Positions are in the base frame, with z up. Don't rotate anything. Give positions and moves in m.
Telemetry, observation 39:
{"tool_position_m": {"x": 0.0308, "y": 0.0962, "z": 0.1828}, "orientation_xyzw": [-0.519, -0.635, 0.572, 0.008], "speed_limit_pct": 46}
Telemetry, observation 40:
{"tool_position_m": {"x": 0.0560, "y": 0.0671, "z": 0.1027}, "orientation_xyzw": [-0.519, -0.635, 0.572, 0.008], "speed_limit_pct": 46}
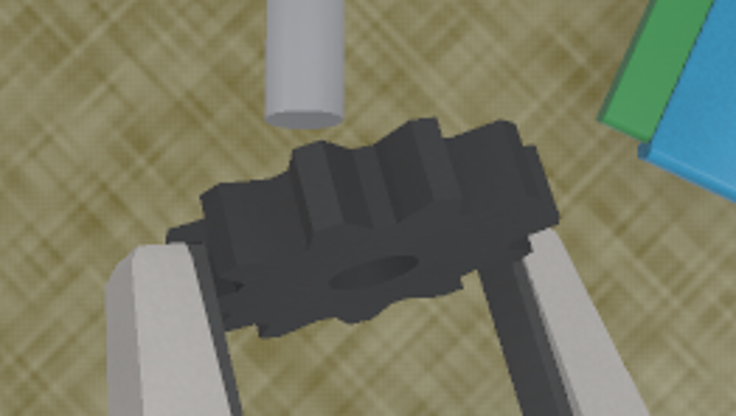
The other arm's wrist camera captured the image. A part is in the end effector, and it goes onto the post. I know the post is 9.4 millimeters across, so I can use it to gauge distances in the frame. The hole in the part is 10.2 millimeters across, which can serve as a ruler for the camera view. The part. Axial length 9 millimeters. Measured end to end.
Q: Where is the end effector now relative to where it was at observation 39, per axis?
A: {"x": 0.0252, "y": -0.0291, "z": -0.0801}

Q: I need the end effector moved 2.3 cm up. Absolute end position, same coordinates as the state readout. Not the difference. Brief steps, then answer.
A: Now at {"x": 0.0560, "y": 0.0671, "z": 0.1027}
Move by {"x": 0.0000, "y": 0.0000, "z": 0.0230}
x: 0.0560 + 0.0000 = 0.0560
y: 0.0671 + 0.0000 = 0.0671
z: 0.1027 + 0.0230 = 0.1257
Answer: {"x": 0.0560, "y": 0.0671, "z": 0.1257}
